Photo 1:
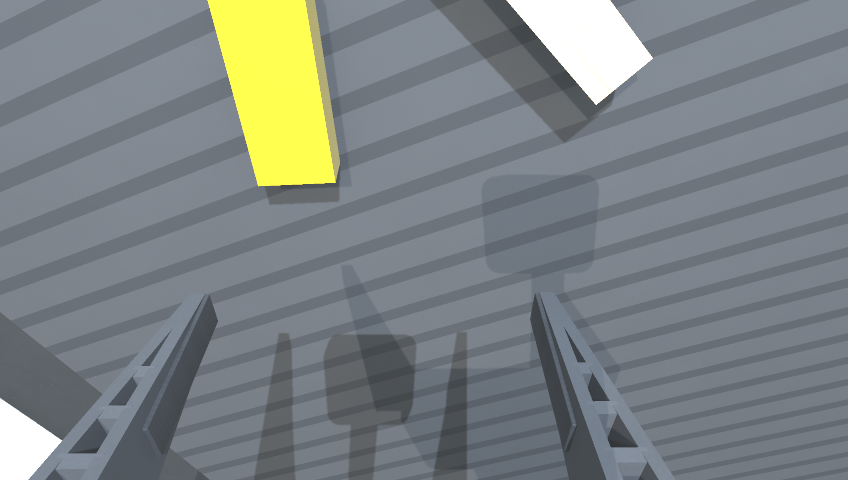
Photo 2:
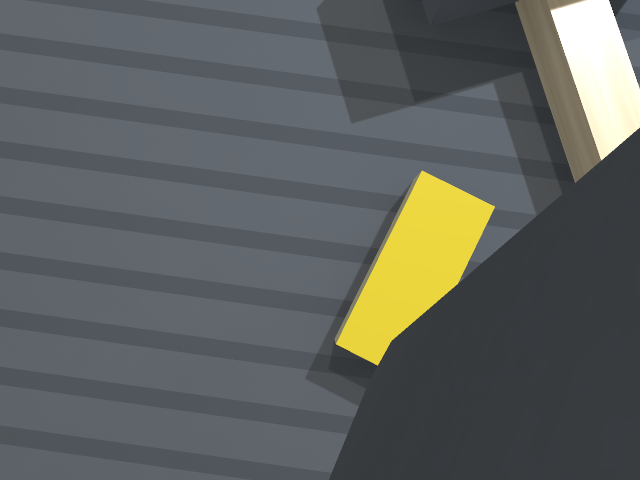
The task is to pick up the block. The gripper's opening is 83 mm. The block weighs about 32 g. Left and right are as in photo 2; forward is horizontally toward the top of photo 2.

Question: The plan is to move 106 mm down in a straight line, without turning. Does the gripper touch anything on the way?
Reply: Yes
